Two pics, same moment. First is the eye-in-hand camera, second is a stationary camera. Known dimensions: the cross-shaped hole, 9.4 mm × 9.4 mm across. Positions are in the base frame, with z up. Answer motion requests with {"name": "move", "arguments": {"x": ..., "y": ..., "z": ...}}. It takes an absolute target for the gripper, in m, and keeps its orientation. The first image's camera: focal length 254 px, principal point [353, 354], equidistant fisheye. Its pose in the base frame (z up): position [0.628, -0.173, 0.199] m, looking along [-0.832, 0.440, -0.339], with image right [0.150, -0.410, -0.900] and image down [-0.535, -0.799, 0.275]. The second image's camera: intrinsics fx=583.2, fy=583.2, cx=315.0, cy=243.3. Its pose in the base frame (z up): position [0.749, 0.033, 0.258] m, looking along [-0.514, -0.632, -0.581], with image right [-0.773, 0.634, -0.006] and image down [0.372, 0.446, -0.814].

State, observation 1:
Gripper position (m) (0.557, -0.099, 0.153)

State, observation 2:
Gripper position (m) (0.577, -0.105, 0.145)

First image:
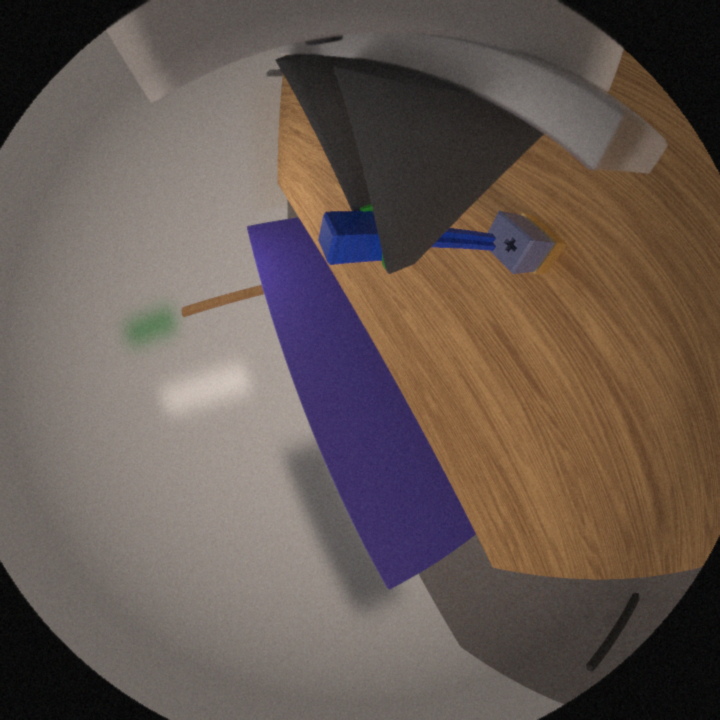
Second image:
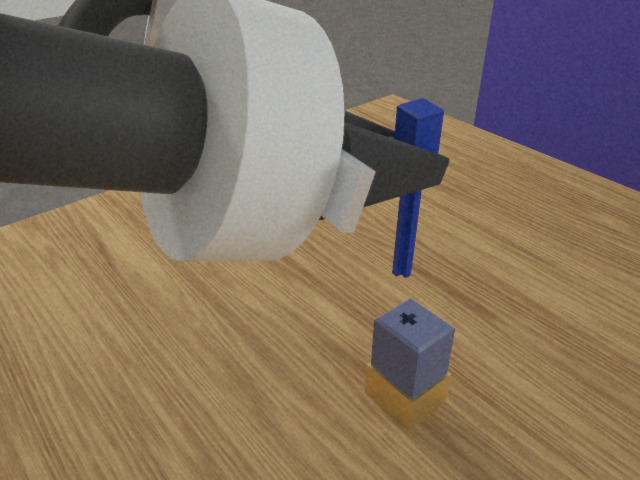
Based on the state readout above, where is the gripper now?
(0.577, -0.105, 0.145)

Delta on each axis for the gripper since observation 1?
(0.020, -0.006, -0.008)

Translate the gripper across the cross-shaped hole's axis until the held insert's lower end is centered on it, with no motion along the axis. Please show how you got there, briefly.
Now at (0.577, -0.105, 0.145)
Move by (-0.004, 0.004, 0.000)
x: 0.577 - 0.004 = 0.573
y: -0.105 + 0.004 = -0.101
z: 0.145 + 0.000 = 0.145
Final answer: {"name": "move", "arguments": {"x": 0.573, "y": -0.101, "z": 0.145}}
